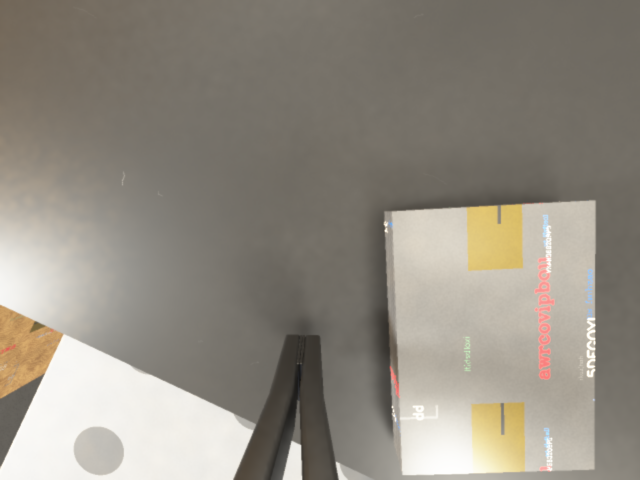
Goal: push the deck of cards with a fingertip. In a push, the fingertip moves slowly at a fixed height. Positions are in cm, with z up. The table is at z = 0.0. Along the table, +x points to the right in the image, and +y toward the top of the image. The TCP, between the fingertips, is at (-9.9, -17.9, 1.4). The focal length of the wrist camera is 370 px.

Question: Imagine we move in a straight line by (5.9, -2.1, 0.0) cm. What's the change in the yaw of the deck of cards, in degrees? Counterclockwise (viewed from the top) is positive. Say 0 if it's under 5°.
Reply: 26

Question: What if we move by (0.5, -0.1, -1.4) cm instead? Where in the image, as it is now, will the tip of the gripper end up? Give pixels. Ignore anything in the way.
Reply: (318, 343)

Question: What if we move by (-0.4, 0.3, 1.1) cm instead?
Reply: (289, 358)
